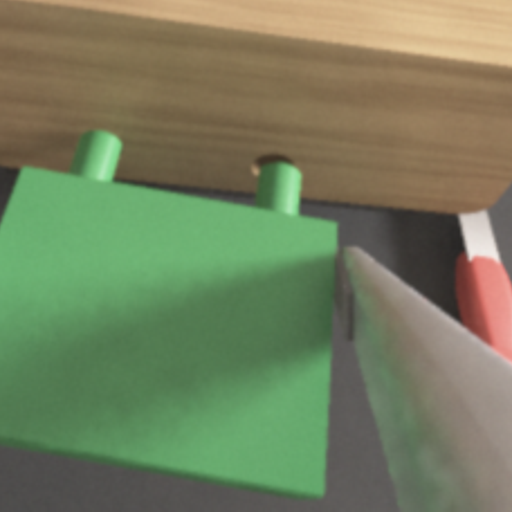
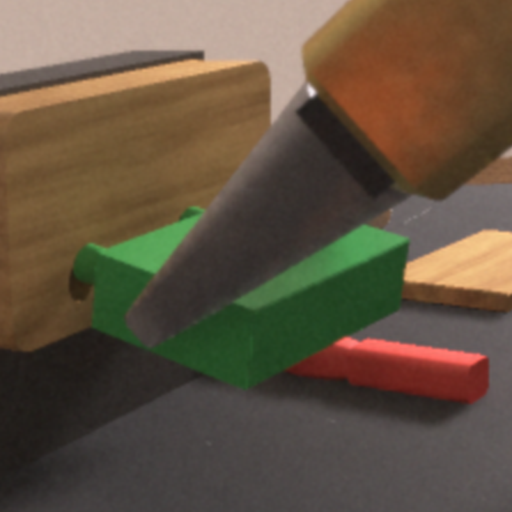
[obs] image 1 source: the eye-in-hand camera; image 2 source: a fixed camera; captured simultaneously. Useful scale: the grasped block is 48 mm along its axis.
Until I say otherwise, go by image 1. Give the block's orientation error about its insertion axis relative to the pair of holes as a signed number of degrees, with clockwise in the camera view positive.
-4°
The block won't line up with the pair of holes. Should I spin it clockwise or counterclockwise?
Spin it 4° clockwise.
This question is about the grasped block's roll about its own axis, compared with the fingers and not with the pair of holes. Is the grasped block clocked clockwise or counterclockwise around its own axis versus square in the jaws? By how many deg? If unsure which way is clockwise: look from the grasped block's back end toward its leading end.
Clockwise, 6°
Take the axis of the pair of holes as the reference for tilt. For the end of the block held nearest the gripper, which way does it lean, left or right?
left
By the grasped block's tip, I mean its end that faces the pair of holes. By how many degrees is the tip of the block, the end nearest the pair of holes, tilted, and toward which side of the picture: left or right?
7° to the right
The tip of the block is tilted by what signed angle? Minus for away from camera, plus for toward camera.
+10°
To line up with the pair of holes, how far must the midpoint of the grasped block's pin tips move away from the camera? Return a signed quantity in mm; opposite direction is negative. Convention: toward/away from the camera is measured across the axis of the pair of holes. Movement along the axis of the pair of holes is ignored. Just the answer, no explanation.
5.3
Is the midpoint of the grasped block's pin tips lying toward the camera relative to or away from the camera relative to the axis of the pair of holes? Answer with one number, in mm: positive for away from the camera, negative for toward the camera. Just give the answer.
-5.3
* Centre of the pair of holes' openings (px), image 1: (188, 157)
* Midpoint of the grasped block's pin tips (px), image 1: (190, 154)
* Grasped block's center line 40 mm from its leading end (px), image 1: (138, 400)
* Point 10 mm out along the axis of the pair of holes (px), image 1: (184, 203)
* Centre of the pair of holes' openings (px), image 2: (125, 264)
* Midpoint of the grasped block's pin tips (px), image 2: (136, 241)
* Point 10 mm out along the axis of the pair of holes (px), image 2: (166, 269)
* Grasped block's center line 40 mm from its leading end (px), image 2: (298, 298)
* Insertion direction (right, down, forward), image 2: [-0.78, -0.08, 0.63]
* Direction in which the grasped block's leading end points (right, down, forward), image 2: [-0.70, -0.27, 0.66]
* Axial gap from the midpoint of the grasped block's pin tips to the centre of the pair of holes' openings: 2.9 mm
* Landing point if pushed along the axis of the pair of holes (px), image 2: (125, 240)
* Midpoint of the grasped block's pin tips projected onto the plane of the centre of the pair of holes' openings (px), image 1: (191, 141)
